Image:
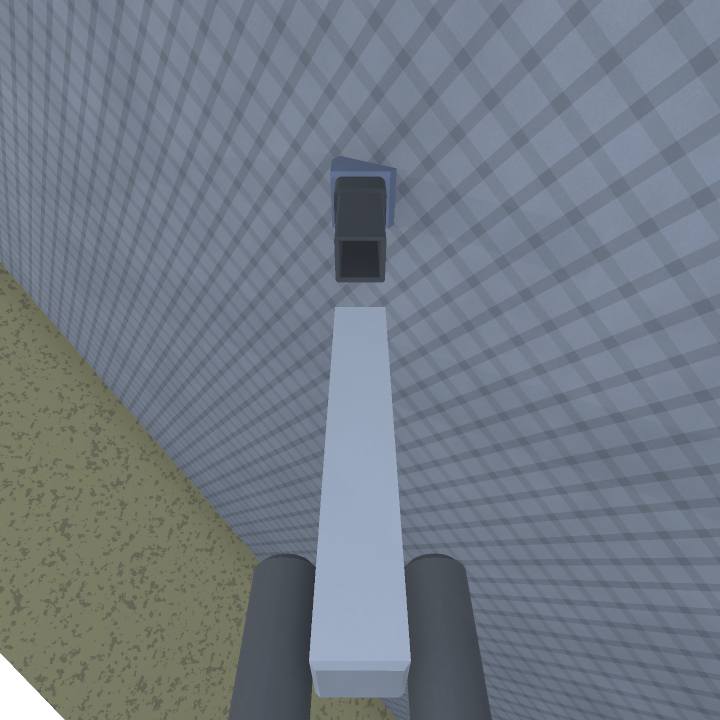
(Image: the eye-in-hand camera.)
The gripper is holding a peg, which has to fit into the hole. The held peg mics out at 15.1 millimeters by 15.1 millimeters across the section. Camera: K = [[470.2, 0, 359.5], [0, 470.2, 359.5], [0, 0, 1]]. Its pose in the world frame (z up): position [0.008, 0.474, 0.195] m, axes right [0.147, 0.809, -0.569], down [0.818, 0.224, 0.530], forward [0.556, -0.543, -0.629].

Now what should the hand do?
It's lined up and straight, so guide it straight in.
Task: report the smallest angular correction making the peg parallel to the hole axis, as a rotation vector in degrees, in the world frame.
[0, 0, 0]
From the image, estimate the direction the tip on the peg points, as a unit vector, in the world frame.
[-0.10, -0.56, -0.82]
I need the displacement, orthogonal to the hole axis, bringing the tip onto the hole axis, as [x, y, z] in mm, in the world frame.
[0.0, 0.1, 0.0]
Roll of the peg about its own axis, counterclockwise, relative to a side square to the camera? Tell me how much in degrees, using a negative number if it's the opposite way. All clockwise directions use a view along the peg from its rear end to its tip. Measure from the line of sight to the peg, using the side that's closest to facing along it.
0
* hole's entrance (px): [360, 260]
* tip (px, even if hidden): [360, 325]
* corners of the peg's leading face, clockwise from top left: [338, 307], [381, 307], [380, 341], [339, 341]
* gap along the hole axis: 42.1 mm
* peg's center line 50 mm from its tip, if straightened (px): [360, 451]
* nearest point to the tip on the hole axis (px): [360, 325]
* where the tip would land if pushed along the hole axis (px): [360, 260]
